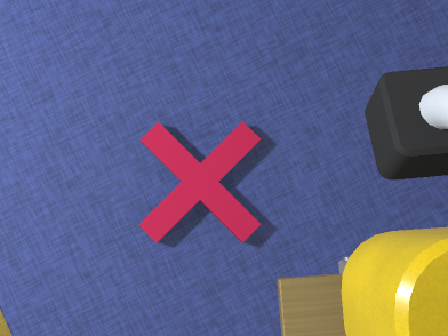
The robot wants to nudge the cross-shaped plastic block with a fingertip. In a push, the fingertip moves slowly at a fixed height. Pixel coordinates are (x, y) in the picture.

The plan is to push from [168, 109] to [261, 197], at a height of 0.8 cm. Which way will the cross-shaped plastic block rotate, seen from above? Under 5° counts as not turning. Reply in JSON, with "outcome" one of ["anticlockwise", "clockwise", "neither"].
{"outcome": "clockwise"}
